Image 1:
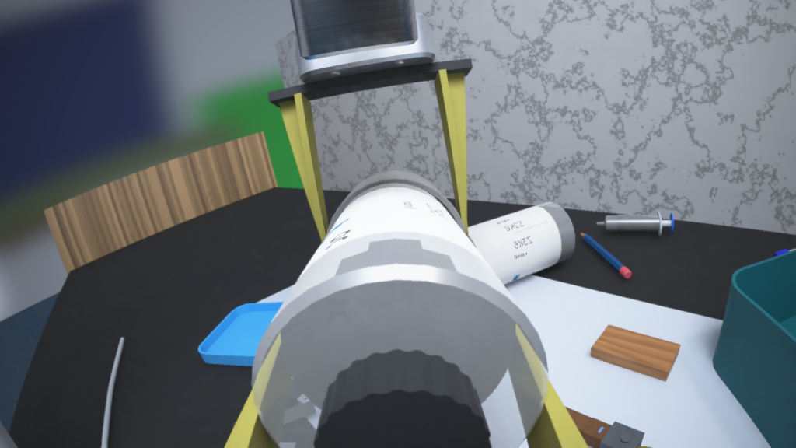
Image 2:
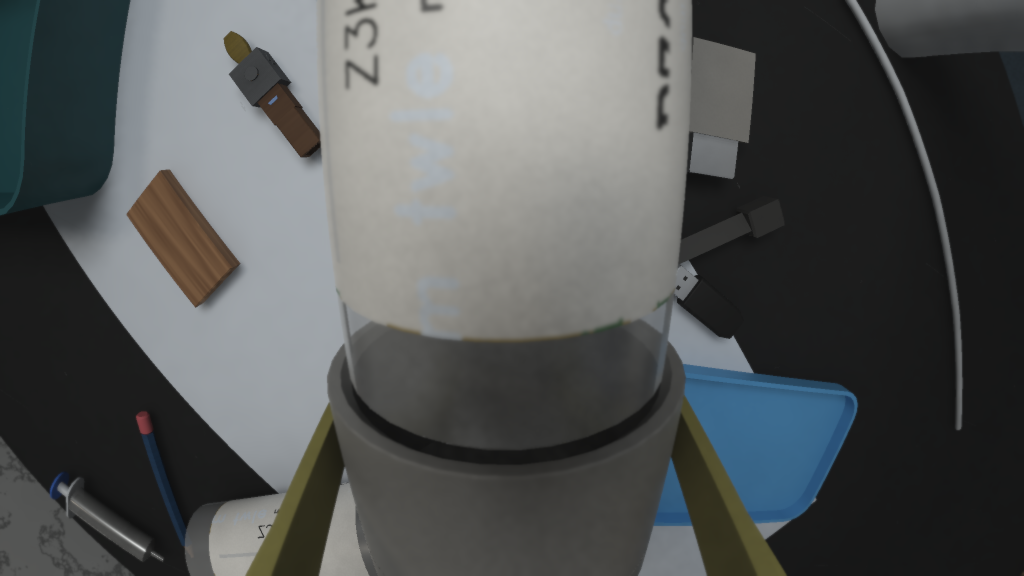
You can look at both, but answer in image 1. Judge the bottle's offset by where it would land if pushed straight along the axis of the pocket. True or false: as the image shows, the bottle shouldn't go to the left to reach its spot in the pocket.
True
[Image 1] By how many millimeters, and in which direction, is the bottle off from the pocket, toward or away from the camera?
5.2 mm toward the camera
